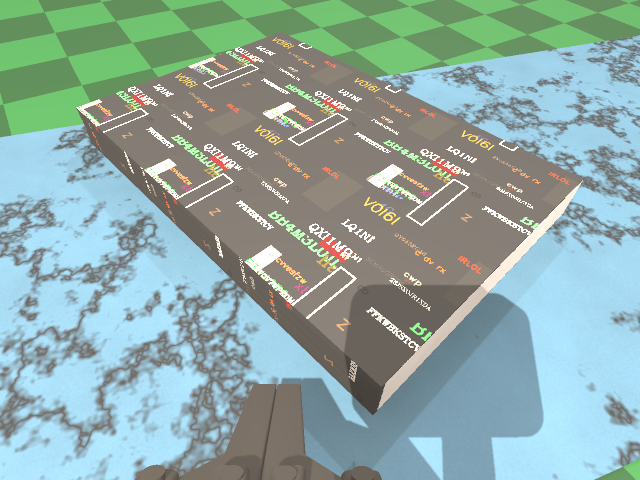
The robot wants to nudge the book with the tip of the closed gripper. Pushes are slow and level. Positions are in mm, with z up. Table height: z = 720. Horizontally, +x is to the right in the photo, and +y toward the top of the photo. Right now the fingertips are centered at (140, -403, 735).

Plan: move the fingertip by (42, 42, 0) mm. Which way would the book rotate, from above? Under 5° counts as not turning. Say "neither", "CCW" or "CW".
CCW

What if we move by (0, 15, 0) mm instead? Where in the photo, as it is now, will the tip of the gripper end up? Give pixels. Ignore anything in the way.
(280, 370)

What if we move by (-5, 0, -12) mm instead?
(262, 433)
